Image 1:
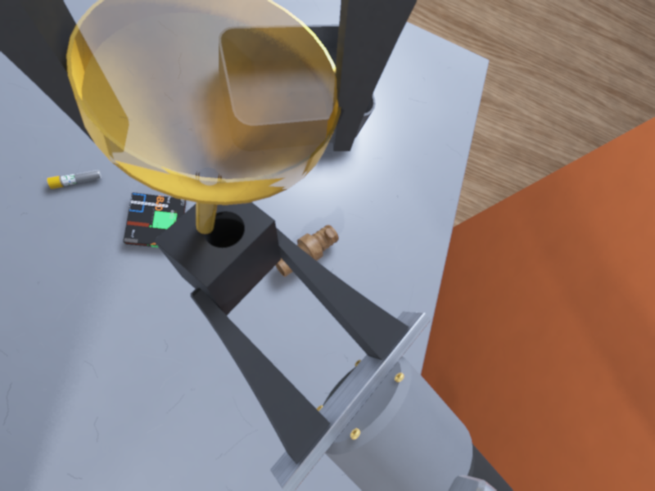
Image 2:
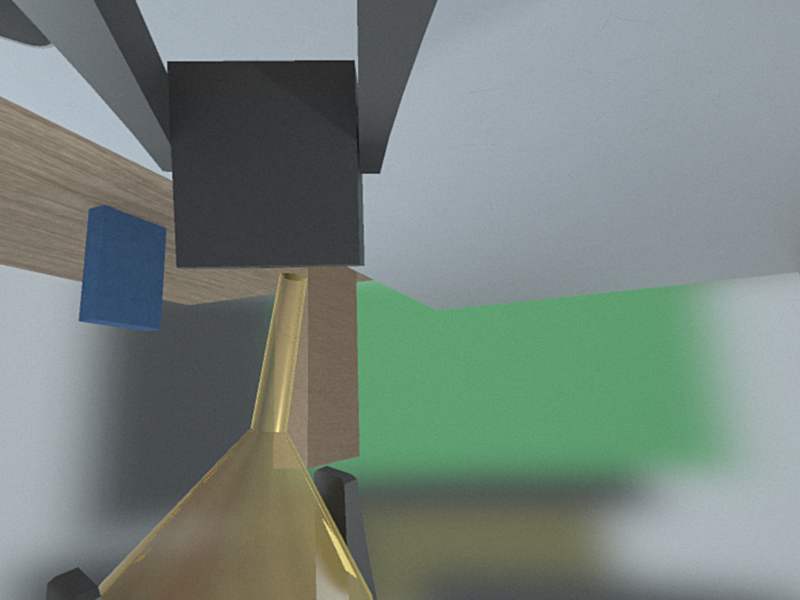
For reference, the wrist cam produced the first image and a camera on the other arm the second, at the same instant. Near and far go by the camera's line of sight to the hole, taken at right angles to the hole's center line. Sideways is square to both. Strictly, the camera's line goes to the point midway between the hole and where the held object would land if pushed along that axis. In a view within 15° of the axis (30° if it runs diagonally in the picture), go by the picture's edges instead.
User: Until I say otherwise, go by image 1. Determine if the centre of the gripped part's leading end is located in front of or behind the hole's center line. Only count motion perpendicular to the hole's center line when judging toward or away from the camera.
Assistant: Behind

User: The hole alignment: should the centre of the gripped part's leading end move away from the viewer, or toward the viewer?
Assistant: Toward

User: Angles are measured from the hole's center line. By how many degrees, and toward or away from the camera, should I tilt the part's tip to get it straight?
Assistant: 6.9 degrees, toward the camera.

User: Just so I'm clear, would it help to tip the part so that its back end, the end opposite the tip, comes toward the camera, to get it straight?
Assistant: No

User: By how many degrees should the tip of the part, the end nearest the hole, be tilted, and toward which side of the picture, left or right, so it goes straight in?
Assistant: 12.7° to the right

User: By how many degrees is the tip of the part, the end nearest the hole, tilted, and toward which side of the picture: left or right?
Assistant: 12.7° to the left
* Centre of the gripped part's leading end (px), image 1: [204, 226]
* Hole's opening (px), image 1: [224, 229]
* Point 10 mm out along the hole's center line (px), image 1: [219, 218]
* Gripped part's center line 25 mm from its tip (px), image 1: [207, 196]
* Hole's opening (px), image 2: [269, 267]
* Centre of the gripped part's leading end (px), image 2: [293, 275]
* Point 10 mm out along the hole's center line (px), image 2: [271, 307]
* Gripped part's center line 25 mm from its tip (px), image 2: [278, 372]
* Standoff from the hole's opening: 2 mm
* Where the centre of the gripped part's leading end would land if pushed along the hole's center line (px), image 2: [293, 267]
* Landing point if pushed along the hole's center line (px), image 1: [206, 228]

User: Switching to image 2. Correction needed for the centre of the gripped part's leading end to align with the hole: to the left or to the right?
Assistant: Left

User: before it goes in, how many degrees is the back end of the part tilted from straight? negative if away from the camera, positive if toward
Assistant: +9.4°

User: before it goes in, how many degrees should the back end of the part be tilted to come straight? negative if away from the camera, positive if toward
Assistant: -9.4°
